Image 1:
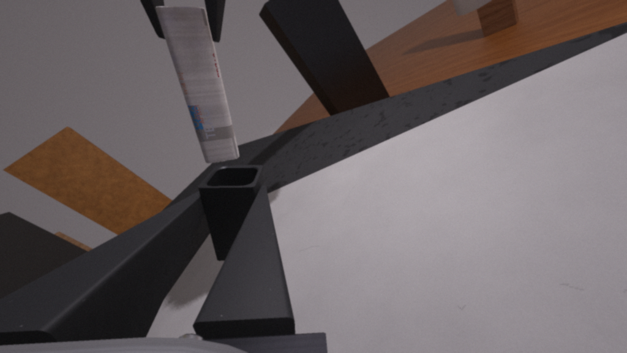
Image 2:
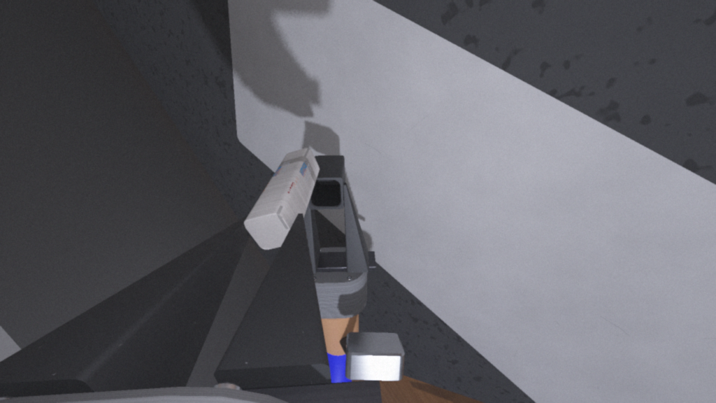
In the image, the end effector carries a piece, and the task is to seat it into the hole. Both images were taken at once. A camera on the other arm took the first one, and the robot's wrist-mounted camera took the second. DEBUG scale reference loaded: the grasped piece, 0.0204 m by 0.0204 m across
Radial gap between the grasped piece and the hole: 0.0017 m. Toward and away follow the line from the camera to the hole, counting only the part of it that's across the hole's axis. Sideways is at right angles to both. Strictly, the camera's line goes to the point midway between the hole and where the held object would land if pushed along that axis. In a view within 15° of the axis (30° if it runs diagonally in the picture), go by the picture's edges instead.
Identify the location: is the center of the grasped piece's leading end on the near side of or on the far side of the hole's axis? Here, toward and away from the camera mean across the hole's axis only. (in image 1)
Far side

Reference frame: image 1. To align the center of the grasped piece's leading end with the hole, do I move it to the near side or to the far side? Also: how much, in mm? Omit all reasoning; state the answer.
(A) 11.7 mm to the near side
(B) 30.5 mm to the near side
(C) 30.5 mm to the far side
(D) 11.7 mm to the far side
B

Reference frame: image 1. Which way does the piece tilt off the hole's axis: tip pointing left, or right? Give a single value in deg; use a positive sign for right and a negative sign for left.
4

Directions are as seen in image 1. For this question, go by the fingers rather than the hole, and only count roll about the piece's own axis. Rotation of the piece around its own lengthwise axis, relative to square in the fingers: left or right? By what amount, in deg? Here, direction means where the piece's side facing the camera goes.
Right, 17°

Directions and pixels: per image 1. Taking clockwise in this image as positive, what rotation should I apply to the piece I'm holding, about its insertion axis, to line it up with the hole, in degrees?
+17°

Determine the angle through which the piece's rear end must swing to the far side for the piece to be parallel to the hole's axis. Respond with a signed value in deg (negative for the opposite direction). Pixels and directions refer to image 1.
4

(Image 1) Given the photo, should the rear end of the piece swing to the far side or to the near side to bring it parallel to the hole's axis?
Far side
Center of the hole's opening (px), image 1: (233, 175)
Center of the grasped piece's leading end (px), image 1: (222, 155)
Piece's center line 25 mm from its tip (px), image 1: (212, 117)
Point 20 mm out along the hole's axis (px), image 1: (227, 140)
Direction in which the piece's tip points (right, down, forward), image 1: [0.02, 0.85, 0.53]
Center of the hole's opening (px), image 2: (325, 194)
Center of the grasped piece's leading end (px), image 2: (302, 162)
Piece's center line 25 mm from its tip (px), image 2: (294, 179)
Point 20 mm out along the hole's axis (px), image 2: (322, 207)
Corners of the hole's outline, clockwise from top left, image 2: (308, 180), (339, 180), (340, 206), (311, 207)
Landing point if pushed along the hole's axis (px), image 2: (303, 162)
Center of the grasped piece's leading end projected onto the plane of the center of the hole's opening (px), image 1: (223, 157)

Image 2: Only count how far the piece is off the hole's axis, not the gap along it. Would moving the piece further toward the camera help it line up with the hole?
No
